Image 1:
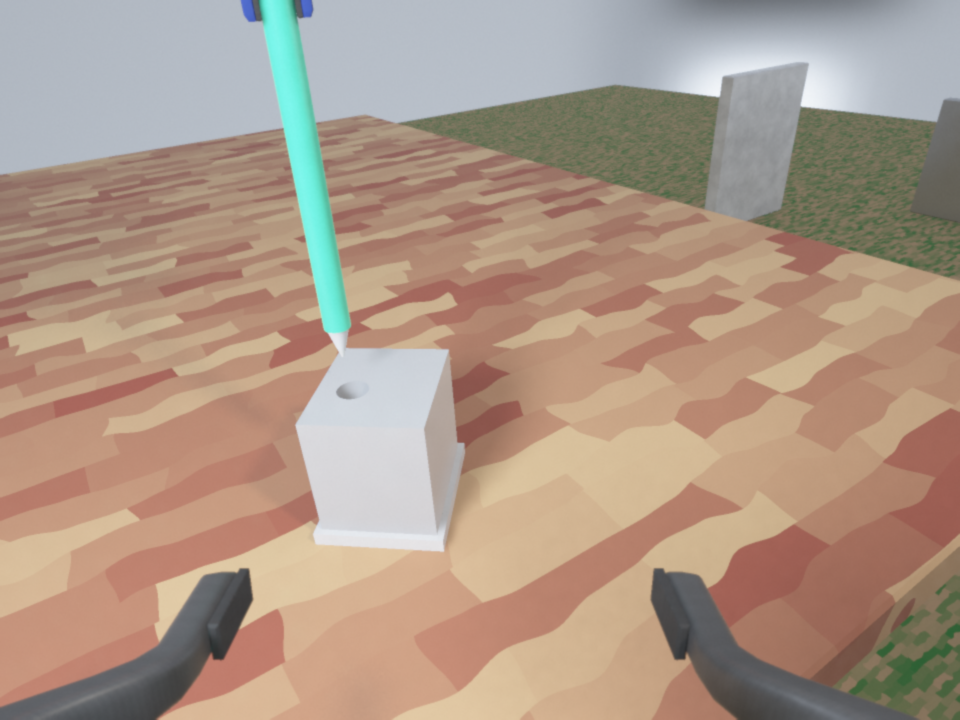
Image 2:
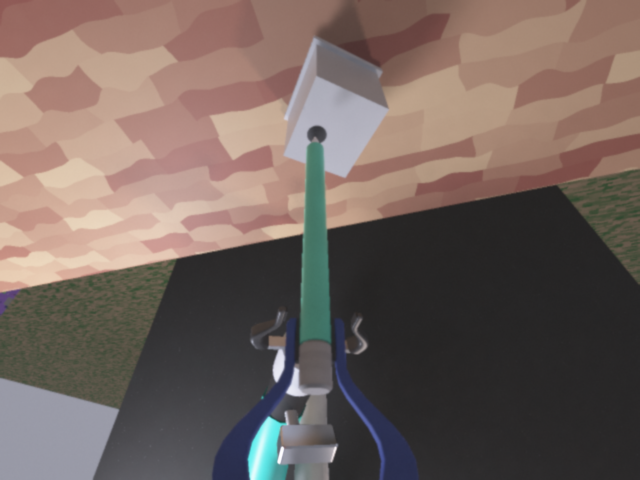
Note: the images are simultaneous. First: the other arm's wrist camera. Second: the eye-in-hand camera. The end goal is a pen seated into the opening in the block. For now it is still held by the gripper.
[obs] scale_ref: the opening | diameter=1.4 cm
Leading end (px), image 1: [343, 356]
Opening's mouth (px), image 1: [352, 390]
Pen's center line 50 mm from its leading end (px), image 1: [321, 241]
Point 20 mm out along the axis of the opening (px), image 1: [345, 348]
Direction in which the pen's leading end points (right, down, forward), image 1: [0.06, 0.85, 0.52]
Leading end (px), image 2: [315, 137]
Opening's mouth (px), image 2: [316, 134]
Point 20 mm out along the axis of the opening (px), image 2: [316, 151]
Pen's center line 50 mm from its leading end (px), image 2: [315, 188]
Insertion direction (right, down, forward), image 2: [0.01, -0.76, 0.66]
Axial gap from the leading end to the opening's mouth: 13.6 mm
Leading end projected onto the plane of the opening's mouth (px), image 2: [315, 126]
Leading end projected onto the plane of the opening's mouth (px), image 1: [348, 383]
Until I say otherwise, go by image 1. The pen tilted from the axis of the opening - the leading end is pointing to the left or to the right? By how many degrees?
0°
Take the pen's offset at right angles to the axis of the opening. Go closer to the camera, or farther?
Closer.
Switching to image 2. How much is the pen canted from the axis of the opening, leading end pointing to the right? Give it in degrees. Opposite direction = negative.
0
